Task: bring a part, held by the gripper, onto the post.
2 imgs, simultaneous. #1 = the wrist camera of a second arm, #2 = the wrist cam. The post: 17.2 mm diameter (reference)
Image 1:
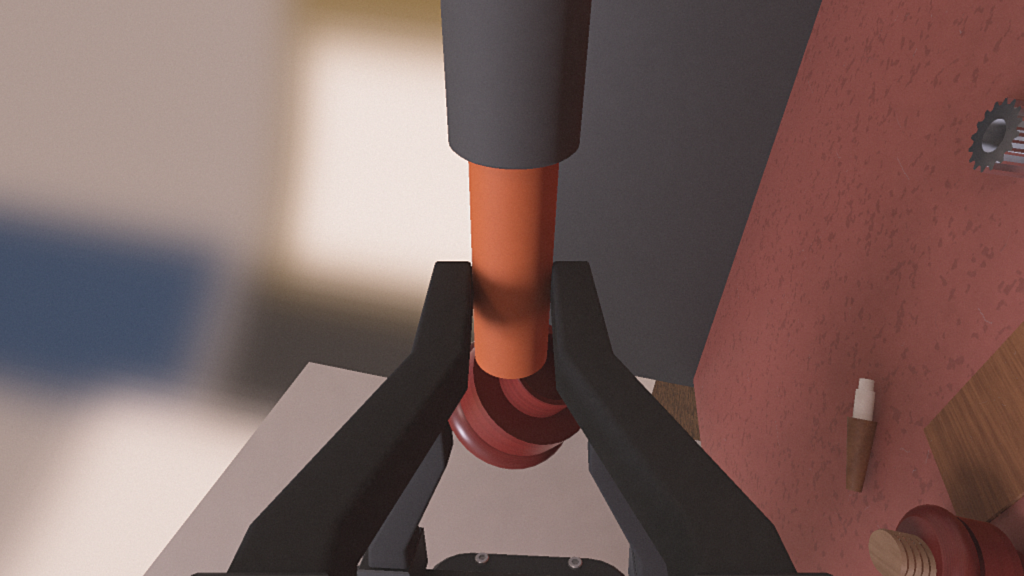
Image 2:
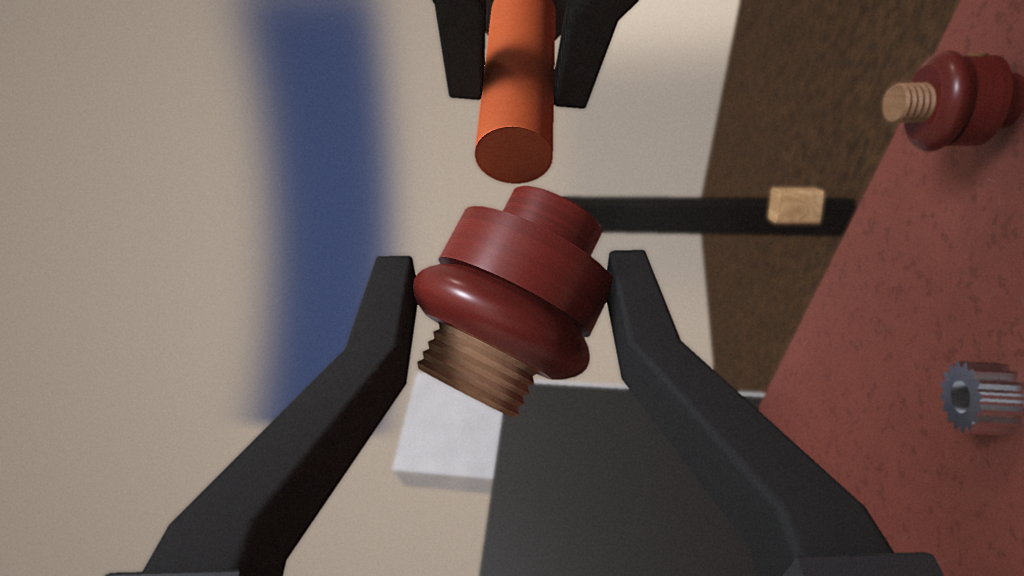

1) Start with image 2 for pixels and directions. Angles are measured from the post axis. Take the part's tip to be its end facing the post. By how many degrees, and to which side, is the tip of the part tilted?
24° to the right
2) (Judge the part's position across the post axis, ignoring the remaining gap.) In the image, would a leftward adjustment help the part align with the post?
Yes
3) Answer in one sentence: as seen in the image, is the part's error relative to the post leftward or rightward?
Its error is rightward.
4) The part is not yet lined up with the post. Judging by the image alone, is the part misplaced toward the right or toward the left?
Toward the right
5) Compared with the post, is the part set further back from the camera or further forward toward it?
Further back
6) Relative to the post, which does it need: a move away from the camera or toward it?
toward
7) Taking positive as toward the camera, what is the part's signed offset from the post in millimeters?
-6.7 mm
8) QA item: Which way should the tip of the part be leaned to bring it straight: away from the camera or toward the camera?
The tip should be leaned 21° away from the camera.
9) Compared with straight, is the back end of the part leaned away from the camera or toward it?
Away from the camera
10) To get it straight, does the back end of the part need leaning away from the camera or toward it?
Toward the camera
